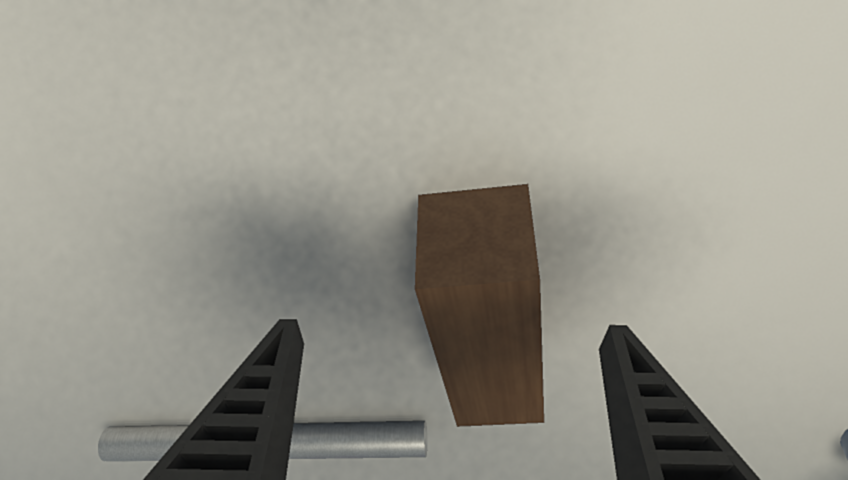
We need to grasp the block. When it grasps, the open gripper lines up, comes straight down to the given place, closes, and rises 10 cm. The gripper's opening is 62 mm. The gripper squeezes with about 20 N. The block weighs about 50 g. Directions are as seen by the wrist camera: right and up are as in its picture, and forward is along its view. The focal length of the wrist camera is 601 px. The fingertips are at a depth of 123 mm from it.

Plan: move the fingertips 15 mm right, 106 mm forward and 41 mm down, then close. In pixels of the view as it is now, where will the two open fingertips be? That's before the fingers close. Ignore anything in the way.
(397, 396) and (560, 400)

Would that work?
No
